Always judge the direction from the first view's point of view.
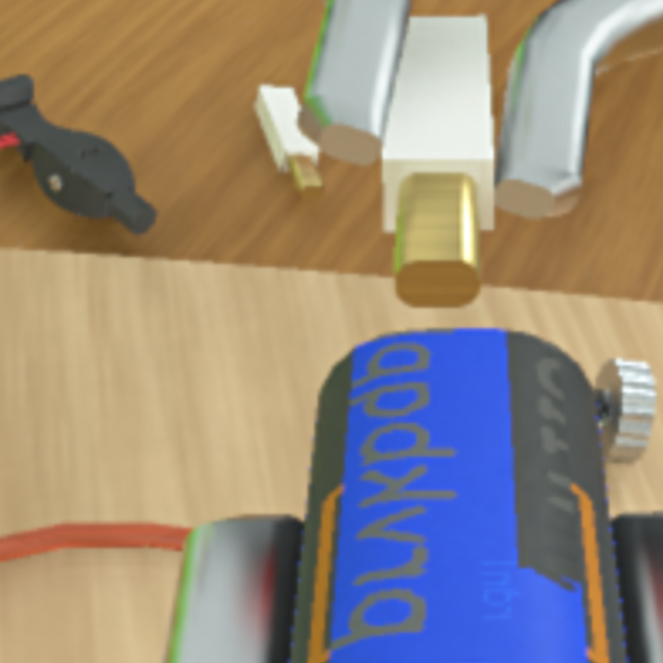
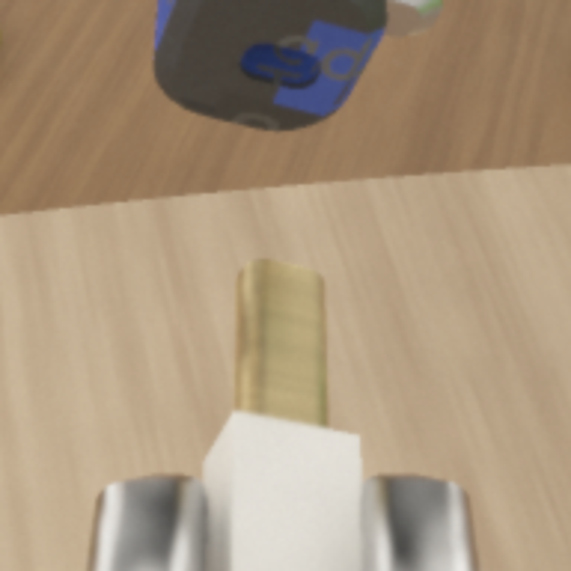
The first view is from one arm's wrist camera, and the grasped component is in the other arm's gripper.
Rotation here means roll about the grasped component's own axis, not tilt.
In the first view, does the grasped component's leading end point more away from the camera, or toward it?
toward

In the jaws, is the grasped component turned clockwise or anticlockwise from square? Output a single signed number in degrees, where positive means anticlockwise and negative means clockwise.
+20
